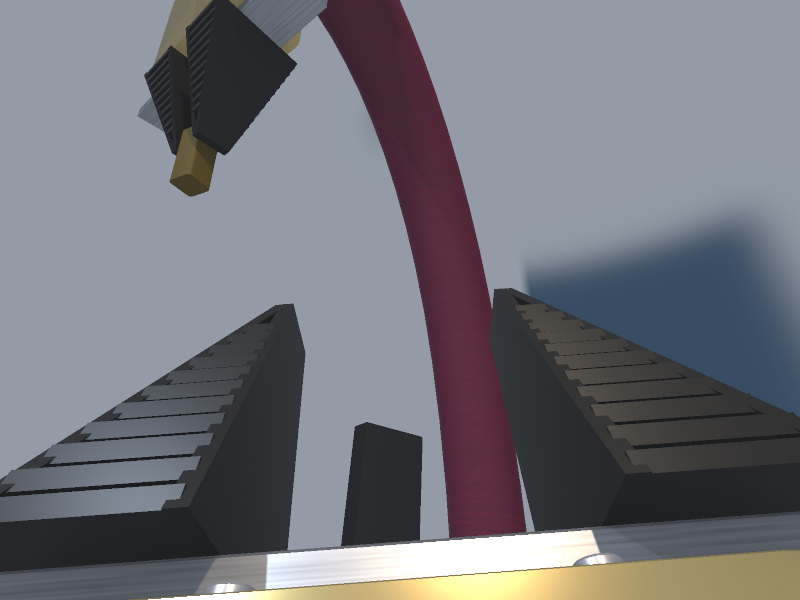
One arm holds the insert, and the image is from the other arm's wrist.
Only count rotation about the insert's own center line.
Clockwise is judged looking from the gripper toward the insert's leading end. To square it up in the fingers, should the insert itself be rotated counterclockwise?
no
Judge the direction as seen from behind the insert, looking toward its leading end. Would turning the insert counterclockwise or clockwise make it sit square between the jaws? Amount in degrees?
clockwise, 14 degrees
